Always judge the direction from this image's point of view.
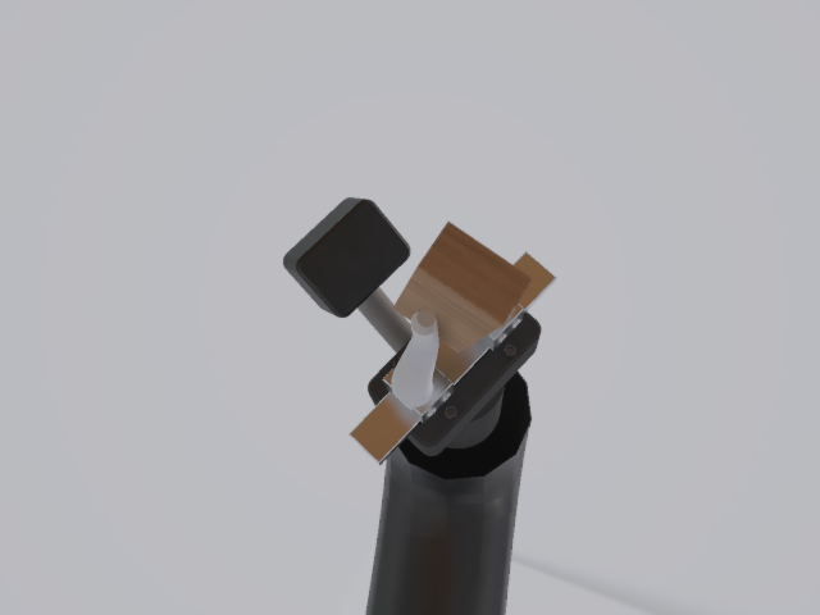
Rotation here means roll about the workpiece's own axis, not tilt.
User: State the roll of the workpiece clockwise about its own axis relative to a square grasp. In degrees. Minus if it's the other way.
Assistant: -10
